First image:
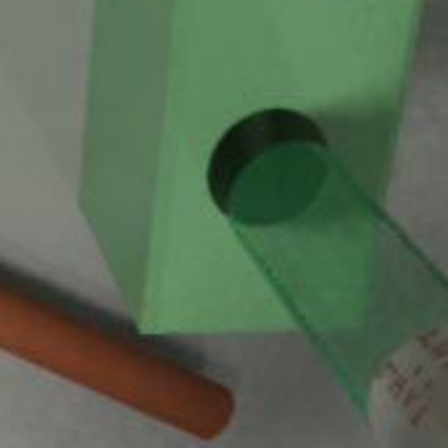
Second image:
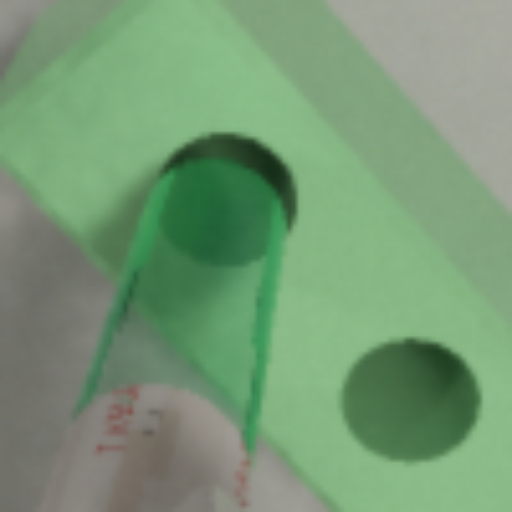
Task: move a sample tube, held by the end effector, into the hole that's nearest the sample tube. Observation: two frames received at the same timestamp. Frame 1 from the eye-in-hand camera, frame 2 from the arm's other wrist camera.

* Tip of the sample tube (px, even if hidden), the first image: [285, 197]
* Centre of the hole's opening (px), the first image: [268, 168]
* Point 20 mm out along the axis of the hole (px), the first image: [319, 233]
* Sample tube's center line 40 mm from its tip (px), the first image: [415, 358]
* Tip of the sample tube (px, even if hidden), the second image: [214, 222]
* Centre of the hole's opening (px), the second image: [225, 200]
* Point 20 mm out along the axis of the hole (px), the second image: [212, 282]
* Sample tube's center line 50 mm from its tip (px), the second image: [149, 493]
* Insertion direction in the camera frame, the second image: [0.09, -0.37, 0.93]
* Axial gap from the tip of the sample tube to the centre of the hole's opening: 7.0 mm
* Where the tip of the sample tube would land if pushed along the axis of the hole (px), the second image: [219, 195]
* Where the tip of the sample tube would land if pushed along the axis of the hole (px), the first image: [268, 175]
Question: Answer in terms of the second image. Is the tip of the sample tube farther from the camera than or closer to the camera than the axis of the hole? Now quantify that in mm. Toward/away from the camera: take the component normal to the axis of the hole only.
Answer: Closer, 0.4 mm
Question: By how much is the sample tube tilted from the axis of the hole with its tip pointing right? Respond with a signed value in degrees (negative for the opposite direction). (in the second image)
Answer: +2
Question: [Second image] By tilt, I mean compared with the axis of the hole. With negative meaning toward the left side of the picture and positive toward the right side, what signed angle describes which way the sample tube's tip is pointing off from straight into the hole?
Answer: +2°
